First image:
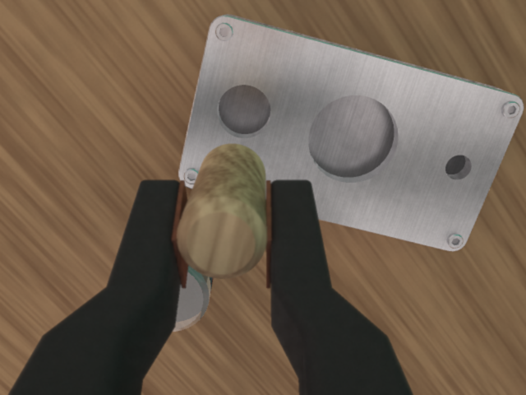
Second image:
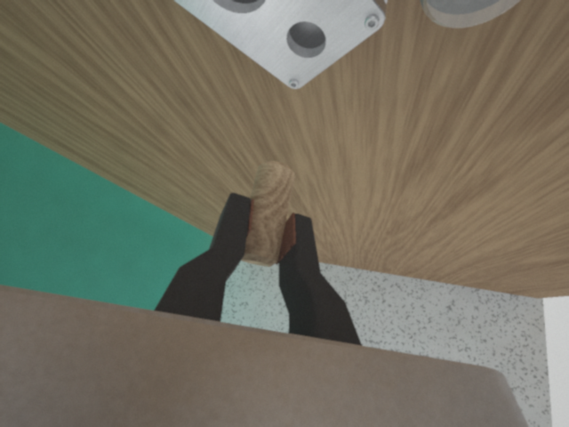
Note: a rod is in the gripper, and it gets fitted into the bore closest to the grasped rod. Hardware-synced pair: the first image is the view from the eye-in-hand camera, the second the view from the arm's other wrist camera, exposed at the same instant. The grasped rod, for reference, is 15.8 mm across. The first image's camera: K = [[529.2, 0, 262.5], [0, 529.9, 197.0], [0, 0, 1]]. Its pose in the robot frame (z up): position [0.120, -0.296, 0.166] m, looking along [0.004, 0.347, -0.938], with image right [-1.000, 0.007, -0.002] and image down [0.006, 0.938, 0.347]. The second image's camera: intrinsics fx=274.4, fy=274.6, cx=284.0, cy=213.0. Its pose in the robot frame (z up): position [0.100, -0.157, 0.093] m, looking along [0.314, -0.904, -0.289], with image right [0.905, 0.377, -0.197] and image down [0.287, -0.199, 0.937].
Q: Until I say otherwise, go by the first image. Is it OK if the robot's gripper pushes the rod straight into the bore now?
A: Yes. It's lined up and straight, so push it straight in.
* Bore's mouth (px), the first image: x=244, y=112
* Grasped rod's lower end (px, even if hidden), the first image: x=233, y=173
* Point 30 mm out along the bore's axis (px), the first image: x=240, y=130
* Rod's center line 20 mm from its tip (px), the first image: x=228, y=202
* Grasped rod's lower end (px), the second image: x=277, y=168
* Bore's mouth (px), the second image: x=306, y=40
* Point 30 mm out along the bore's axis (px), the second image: x=294, y=90
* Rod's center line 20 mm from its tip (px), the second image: x=267, y=213
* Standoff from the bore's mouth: 71 mm
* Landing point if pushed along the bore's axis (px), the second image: x=307, y=39
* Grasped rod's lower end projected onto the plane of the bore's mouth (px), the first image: x=243, y=114

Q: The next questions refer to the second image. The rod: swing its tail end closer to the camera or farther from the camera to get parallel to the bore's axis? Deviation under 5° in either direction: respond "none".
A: none

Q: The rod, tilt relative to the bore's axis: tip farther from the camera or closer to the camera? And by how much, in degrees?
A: 0°
